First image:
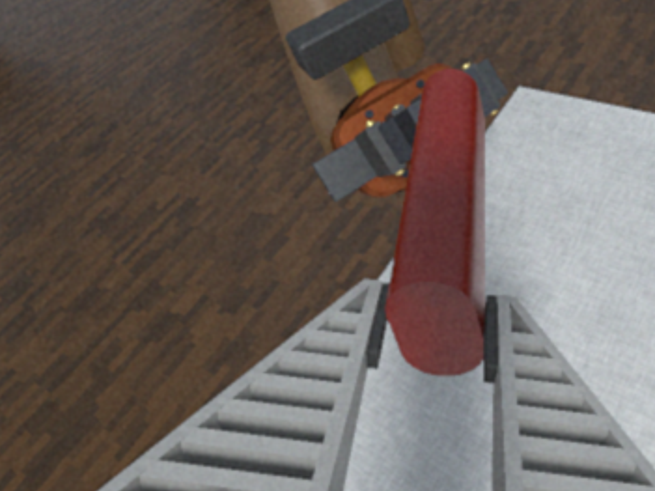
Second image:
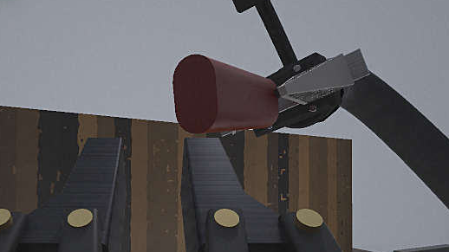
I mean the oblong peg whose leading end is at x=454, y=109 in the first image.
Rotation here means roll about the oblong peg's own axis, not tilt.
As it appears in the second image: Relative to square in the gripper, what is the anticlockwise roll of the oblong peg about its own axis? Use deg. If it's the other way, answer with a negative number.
-16.4
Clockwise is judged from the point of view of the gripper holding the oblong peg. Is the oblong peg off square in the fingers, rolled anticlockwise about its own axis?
yes
